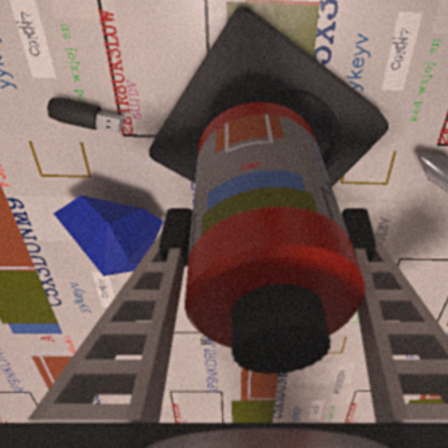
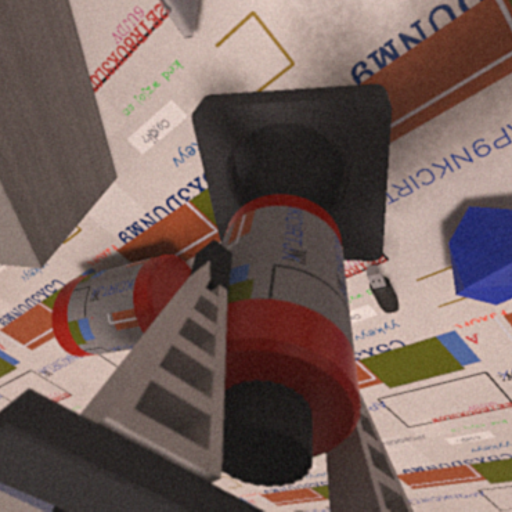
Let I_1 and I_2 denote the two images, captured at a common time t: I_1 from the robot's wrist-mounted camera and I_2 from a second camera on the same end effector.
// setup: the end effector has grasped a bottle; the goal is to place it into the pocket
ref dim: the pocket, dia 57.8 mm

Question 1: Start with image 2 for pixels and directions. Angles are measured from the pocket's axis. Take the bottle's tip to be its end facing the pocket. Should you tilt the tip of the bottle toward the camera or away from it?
toward
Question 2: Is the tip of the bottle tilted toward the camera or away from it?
away
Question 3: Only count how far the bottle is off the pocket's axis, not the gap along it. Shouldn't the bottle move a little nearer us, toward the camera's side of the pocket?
Yes
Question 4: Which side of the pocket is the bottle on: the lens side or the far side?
the far side
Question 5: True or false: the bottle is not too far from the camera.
False
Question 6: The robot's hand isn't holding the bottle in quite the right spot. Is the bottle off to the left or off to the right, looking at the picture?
It's off to the right.
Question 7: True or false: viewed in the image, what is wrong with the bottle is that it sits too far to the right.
True
